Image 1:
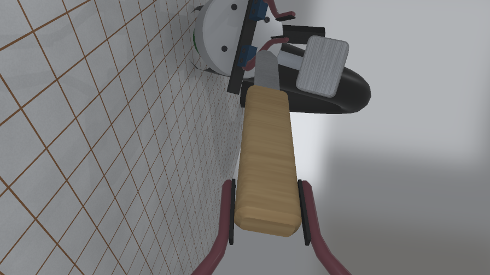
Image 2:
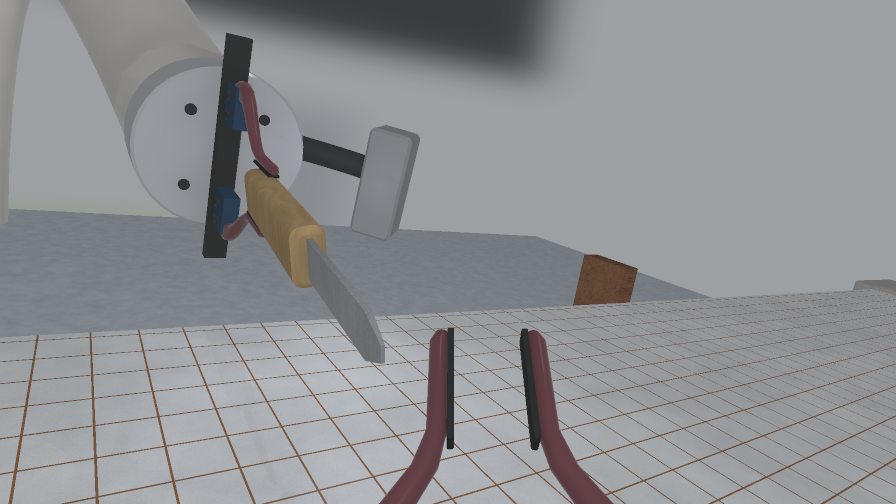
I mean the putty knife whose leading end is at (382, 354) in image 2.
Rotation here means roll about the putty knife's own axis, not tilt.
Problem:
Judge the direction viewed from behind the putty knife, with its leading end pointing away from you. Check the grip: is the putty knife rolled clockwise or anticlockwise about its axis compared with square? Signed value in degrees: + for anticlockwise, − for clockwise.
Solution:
-12
